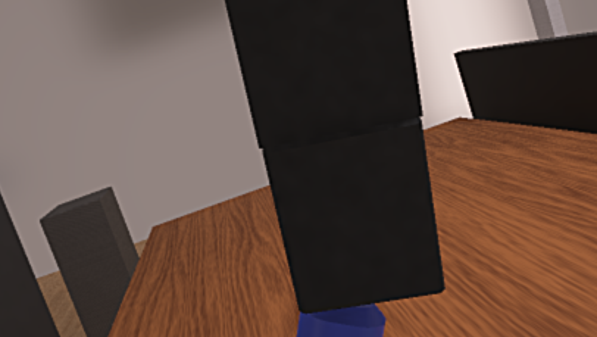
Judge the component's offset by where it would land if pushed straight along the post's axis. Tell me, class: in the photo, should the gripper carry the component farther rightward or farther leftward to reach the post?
It should carry it farther leftward.
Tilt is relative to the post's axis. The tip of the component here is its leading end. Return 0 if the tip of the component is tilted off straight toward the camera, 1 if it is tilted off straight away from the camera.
1
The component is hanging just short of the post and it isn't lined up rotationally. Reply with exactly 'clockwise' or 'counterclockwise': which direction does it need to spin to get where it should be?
clockwise
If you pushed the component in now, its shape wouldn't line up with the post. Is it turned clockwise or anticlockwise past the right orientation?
It's turned anticlockwise past it.
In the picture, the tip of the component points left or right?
right
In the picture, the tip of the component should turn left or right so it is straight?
left
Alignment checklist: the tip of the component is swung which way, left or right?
right
